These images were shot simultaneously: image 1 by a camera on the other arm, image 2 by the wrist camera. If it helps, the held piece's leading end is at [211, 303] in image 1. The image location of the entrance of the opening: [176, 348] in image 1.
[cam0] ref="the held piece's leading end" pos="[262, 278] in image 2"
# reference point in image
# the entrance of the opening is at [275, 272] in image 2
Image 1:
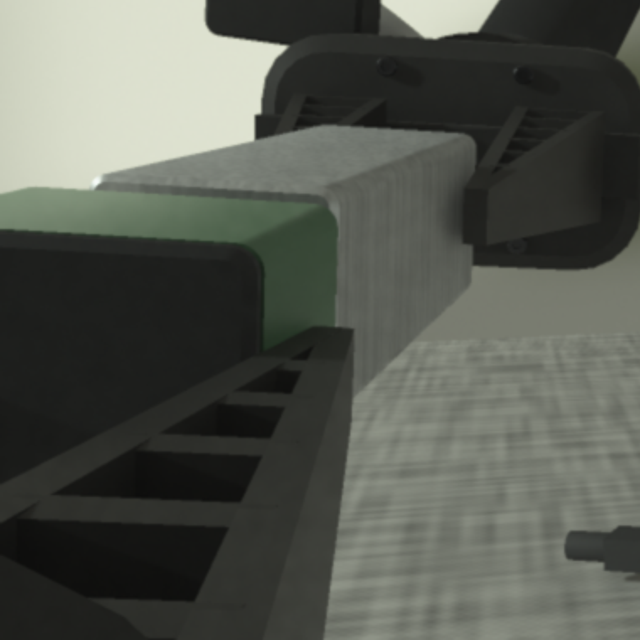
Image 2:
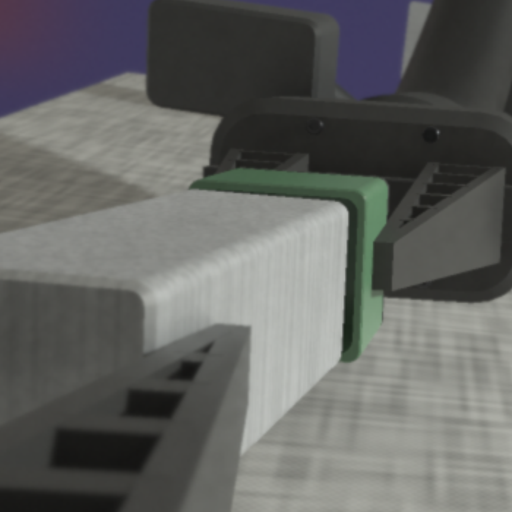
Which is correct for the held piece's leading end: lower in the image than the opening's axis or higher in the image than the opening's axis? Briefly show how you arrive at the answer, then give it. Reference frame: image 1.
Tip at [211, 303], opening at [176, 348]
Gap along the axis ≈ 15.3 mm
Pushed straight in, it lands at [162, 332]
Its miss has a component of 16.8 px up in the image
Scale that way ≈ 8.81 px/mm
Offset = 16.8 / 8.81 = 1.9 mm
Answer: higher
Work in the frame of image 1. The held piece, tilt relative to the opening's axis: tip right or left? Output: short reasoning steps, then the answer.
Tip at [211, 303]
50 mm back along its center line: [338, 237]
If it were straight, that would be at [319, 238]
The difference has a component of 19.1 px right
At about 6.3 px/mm, that's 19.1 / 6.3 = 3.0 mm
Its tail end leans asin(3.0 / 50) = 3° that way, so its tip points left
Answer: left
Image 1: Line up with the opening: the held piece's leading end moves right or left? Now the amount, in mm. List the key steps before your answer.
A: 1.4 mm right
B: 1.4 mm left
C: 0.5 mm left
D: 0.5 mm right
Tip at [211, 303], opening at [176, 348]
Gap along the axis ≈ 15.3 mm
Pushed straight in, it lands at [162, 332]
Its miss has a component of 12.7 px left
Scale that way ≈ 9.3 px/mm
Offset = 12.7 / 9.3 = 1.4 mm
Answer: A
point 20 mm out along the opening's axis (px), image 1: [236, 309]
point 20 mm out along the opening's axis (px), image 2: [246, 292]
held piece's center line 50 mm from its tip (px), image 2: [143, 341]
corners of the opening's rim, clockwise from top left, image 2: [196, 188], [358, 198], [351, 354], [193, 345]
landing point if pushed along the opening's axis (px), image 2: [283, 264]
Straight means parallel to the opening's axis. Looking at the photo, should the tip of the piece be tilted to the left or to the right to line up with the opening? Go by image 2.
To the left.
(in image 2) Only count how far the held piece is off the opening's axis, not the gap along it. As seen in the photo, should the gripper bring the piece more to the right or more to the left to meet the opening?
It should bring it more to the left.
